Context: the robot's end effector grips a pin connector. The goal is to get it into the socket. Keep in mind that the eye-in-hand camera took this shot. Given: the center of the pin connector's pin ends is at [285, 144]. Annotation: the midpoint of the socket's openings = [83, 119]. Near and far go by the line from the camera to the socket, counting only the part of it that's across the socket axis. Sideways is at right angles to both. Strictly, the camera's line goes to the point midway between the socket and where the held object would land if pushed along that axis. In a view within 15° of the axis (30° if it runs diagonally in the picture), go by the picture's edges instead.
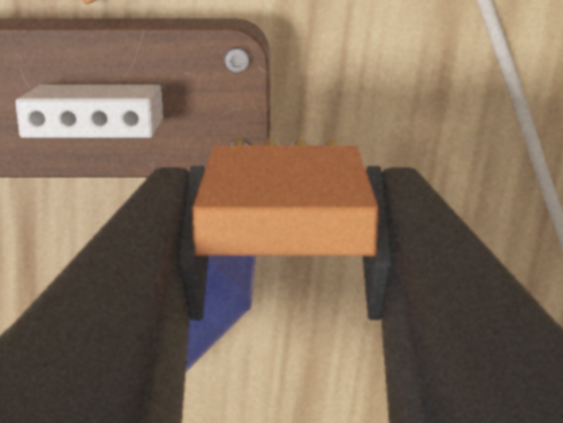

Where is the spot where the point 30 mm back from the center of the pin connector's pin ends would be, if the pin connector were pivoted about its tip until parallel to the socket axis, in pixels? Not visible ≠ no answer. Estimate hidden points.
[285, 210]
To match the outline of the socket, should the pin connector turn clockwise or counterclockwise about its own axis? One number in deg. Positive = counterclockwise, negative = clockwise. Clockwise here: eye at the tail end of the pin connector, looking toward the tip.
0
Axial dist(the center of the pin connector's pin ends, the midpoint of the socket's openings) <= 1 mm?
yes
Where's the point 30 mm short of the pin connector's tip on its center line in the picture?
[285, 210]
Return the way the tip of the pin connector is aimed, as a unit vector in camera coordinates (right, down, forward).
[0.00, -0.33, 0.95]
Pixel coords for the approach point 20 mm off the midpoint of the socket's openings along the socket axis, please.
[46, 155]
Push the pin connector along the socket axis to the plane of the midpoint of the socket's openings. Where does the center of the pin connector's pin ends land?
[285, 143]
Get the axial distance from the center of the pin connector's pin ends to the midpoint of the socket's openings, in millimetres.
0.1 mm
